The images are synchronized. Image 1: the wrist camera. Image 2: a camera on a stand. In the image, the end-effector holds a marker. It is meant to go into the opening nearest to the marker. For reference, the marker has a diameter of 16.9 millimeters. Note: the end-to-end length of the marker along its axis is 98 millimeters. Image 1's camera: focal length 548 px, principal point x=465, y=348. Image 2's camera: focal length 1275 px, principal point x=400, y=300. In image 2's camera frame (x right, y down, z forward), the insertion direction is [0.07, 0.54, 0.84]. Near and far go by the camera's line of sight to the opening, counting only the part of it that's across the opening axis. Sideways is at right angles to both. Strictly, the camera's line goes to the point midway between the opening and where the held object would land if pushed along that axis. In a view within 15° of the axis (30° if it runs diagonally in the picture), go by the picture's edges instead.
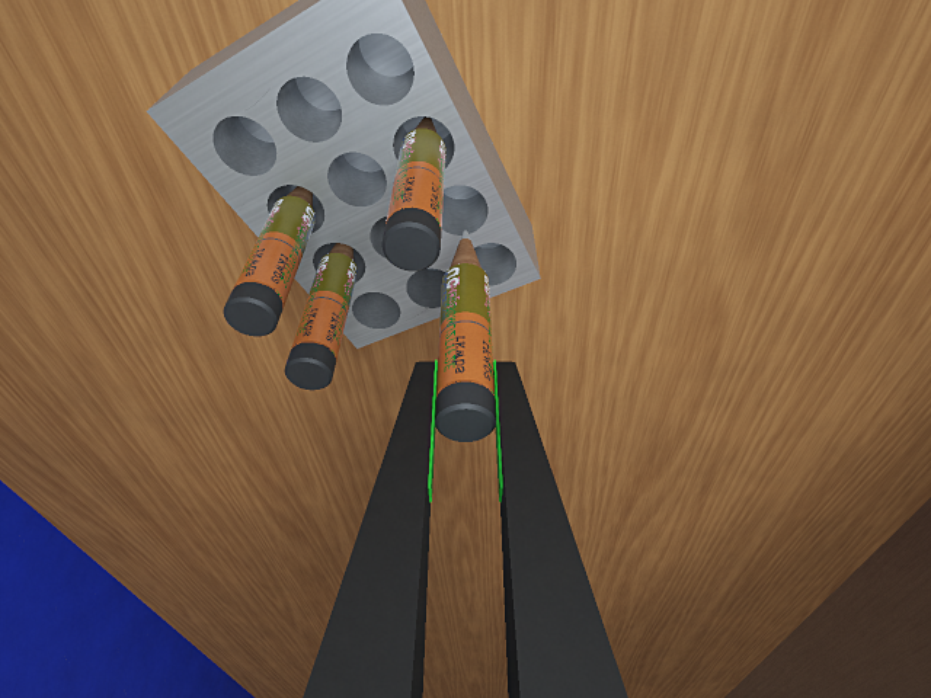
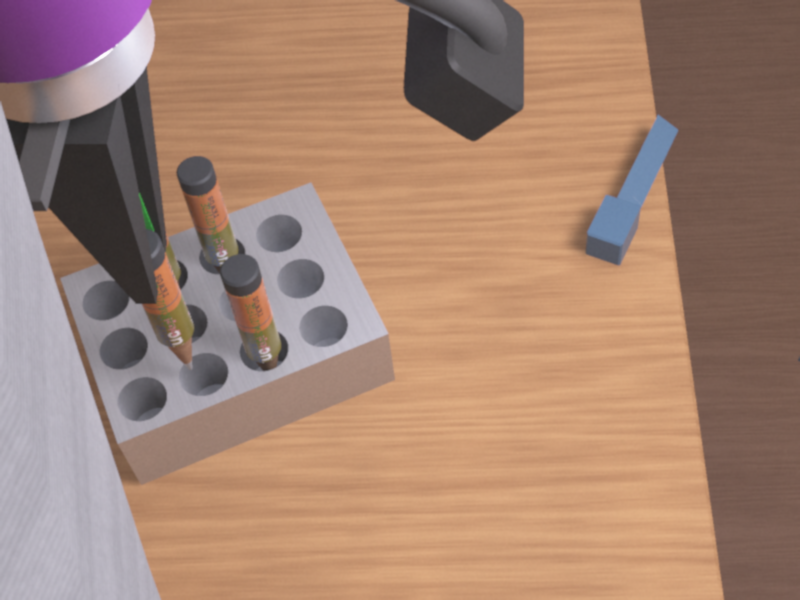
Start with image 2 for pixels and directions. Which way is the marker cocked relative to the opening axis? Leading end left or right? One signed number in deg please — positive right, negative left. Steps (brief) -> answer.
Leading end at x=190, y=368
50 mm back along its center line: x=166, y=309
If it were straight, that would be at x=166, y=309
The difference has a component of 0.0 px right
At about 2.4 px/mm, that's 0.0 / 2.4 = 0.0 mm
Its tail end leans asin(0.0 / 50) = 0° that way
So: 0
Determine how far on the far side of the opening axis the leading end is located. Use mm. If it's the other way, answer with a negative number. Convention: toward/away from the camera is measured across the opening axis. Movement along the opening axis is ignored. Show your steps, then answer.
Image 2: leading end at x=190, y=368, opening at x=203, y=374
Image 1: leading end at x=465, y=232, opening at x=459, y=211
Let g be the gap along the axis, d the offset away from image 2's camera, and s the offset to the right in image 2
s ≈ -4.6 mm
In image 2 it looks 4.8 mm out along the axis: 0.53 g + 0.85 d + 0.01 s = 4.8
In image 1 it looks 2.3 mm across the axis (right is positive): -0.88 d - 0.47 s = 2.3
Solving: g = 9.4 mm, d = -0.2 mm
So: -0.2
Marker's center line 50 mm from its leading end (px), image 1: x=465, y=312
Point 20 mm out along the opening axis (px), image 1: x=459, y=238
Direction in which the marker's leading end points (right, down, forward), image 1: [0.00, -0.70, 0.72]
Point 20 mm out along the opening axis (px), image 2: x=194, y=352
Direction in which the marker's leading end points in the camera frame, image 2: [0.07, 0.54, 0.84]
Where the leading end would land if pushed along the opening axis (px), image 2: x=194, y=378
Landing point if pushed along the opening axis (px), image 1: x=465, y=219
